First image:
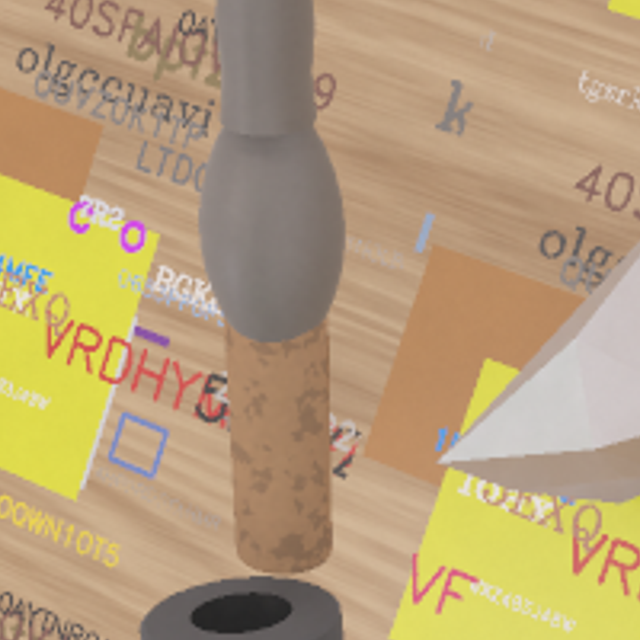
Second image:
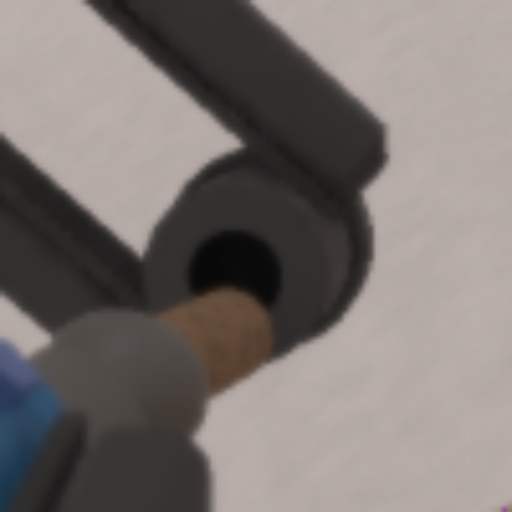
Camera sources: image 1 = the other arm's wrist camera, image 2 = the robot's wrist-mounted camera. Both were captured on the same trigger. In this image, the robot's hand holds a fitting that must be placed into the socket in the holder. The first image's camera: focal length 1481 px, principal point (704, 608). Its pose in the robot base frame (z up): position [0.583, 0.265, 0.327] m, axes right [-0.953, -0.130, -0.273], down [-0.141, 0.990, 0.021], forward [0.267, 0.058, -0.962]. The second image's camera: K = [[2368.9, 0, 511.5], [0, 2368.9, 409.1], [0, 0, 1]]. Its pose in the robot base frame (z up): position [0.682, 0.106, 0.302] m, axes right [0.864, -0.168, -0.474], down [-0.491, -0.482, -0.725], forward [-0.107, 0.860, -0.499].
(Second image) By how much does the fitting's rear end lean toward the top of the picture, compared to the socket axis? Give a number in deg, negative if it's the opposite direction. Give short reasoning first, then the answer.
Tip at (229, 334)
30 mm back along its center line: (102, 399)
If it were straight, that would be at (165, 401)
The difference has a component of 1.0 px toward the top of the picture
At about 15.0 px/mm, that's 1.0 / 15.0 = 0.1 mm
Its rear end leans asin(0.1 / 30) = 0° that way
So: 0

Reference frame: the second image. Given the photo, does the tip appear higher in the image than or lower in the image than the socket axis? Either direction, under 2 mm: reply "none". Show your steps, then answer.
Tip at (229, 334), socket at (234, 276)
Gap along the axis ≈ 3.9 mm
Pushed straight in, it lands at (236, 327)
Its miss has a component of 50.7 px toward the bottom of the picture
Scale that way ≈ 12.47 px/mm
Offset = 50.7 / 12.47 = 4.1 mm
So: lower
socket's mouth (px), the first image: (241, 612)
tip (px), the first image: (284, 552)
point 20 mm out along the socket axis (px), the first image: (210, 358)
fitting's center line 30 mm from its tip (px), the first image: (270, 163)
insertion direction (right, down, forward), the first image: [-0.02, 0.91, 0.41]
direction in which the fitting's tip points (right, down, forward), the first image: [-0.11, 0.86, 0.50]
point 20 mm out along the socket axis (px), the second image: (196, 311)
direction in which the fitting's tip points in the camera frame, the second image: [0.16, -0.17, 0.97]
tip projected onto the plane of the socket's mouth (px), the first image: (289, 598)
